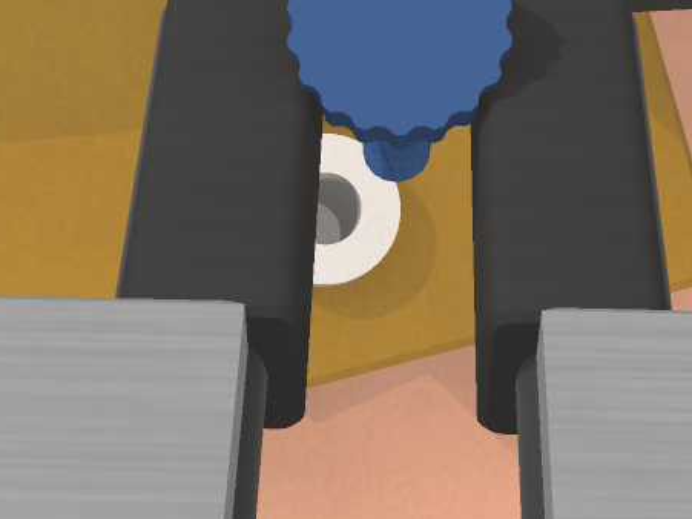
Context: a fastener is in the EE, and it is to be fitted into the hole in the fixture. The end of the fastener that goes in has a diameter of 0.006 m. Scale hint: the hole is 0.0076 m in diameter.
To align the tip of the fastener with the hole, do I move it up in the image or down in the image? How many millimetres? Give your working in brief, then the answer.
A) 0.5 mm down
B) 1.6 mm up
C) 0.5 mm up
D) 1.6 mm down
Tip at (396,149), hole at (325,208)
Gap along the axis ≈ 31.3 mm
Pushed straight in, it lands at (361,193)
Its miss has a component of 15.2 px up in the image
Scale that way ≈ 9.54 px/mm
Offset = 15.2 / 9.54 = 1.6 mm
So: D
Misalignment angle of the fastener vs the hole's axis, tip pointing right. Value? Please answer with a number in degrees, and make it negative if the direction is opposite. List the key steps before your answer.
Tip at (396,149)
30 mm back along its center line: (398,67)
If it were straight, that would be at (446,86)
The difference has a component of 47.7 px left
At about 14.2 px/mm, that's 47.7 / 14.2 = 3.4 mm
Its top leans asin(3.4 / 30) = 7° that way, so its tip points right
So: +7
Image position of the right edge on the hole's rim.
(361,208)
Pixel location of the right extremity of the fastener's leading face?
(429,149)
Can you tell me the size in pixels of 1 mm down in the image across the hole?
9.6
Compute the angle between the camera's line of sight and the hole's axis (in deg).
8
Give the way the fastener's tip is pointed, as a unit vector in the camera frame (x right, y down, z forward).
[0.01, 0.22, 0.98]
